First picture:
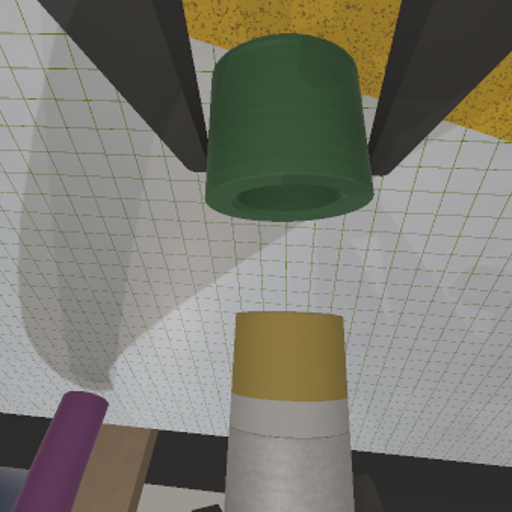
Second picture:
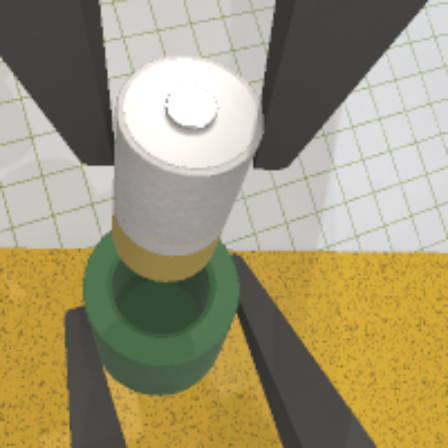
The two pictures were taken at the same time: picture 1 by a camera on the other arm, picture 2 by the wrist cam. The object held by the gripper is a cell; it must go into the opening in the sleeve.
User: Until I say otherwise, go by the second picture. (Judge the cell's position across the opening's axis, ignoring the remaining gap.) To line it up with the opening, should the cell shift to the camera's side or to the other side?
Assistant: the camera's side
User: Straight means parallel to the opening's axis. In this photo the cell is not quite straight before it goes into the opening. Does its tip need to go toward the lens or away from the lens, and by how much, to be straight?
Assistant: Toward the lens, 2°
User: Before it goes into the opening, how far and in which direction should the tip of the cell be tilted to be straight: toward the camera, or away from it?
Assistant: 2° toward the camera
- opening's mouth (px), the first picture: (288, 202)
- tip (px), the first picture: (289, 314)
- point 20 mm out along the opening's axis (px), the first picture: (291, 281)
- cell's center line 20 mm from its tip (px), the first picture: (288, 413)
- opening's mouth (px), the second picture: (161, 282)
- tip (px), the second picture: (164, 231)
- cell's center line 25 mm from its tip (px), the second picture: (175, 181)
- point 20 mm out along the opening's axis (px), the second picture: (163, 252)
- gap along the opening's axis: 2.8 cm
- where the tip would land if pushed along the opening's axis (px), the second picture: (161, 274)
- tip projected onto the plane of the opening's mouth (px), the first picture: (285, 205)
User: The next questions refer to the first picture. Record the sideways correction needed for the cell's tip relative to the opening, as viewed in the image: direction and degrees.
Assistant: Left, 2°
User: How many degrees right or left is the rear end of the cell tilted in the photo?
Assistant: 2° left.
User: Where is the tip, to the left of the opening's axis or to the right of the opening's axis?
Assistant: left
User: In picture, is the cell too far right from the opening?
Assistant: No
